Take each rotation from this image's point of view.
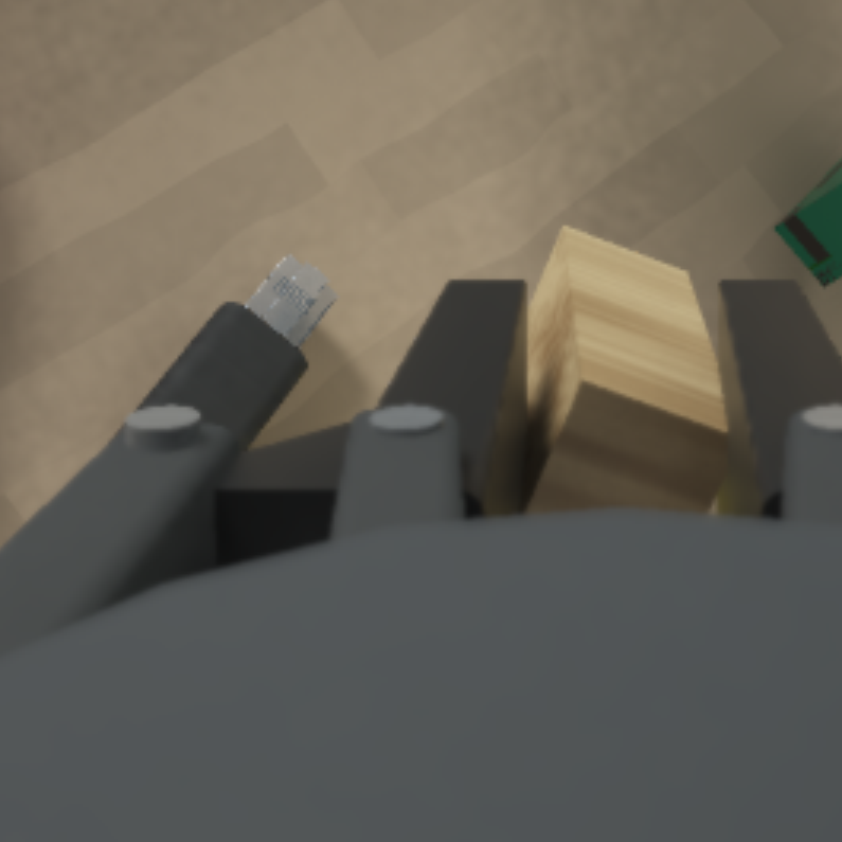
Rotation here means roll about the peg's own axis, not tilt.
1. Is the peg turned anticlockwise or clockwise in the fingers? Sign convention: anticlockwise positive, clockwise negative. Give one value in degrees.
-22.4

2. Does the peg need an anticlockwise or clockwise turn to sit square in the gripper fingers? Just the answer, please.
Anticlockwise

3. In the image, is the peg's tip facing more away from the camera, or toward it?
Away
